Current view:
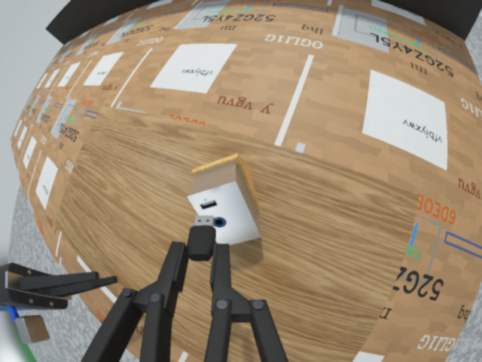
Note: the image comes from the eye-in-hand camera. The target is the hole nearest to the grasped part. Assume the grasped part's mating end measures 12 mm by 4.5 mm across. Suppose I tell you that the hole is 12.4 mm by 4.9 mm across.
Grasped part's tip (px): (204, 217)
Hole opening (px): (208, 204)
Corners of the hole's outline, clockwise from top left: (199, 204), (214, 200), (217, 205), (202, 209)
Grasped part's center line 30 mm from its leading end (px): (200, 252)
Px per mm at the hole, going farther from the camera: 1.0
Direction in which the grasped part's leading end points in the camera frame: [-0.05, -0.52, 0.85]
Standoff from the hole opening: 18 mm
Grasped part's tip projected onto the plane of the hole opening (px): (207, 201)
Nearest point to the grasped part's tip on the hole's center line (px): (205, 221)

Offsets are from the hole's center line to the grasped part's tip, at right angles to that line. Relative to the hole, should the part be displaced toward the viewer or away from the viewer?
Away from the viewer

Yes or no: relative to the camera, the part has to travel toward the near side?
No

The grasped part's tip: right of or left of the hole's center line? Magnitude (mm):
Left, 1 mm

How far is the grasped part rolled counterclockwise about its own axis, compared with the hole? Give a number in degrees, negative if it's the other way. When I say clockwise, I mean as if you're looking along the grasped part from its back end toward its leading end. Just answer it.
-20

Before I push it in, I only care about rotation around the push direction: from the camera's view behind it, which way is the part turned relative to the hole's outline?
Clockwise
